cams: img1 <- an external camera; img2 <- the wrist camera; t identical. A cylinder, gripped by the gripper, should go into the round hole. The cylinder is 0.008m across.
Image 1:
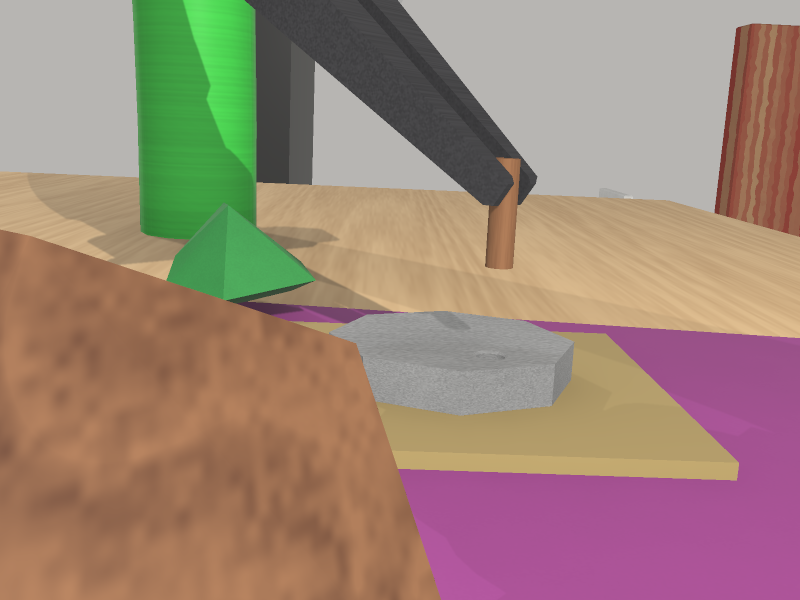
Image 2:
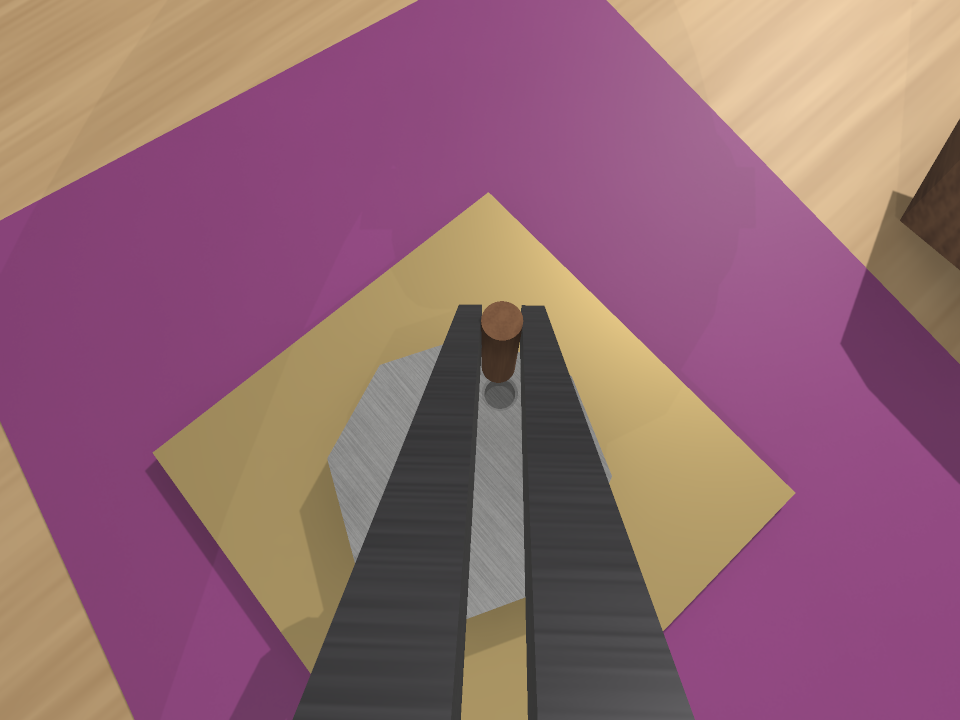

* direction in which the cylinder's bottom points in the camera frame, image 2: [0.01, 0.30, 0.96]
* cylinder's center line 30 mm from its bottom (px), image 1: (506, 161)
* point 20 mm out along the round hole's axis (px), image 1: (495, 287)
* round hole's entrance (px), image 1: (490, 354)
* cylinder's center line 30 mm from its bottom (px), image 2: (502, 322)
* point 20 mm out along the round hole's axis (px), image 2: (501, 373)
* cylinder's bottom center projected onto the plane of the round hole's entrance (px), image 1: (492, 354)
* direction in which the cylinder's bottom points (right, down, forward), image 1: [-0.05, 0.98, 0.21]

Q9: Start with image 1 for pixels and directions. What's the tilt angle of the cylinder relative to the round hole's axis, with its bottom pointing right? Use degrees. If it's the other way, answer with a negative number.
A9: 0

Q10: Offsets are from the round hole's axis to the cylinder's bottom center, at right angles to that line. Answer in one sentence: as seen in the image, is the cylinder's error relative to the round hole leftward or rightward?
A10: Its error is rightward.

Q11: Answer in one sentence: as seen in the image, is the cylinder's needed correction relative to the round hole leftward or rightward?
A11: Its needed correction is leftward.
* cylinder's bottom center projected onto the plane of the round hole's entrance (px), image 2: (496, 393)
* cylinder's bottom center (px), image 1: (498, 266)
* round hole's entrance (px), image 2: (499, 393)
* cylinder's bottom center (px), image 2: (498, 366)
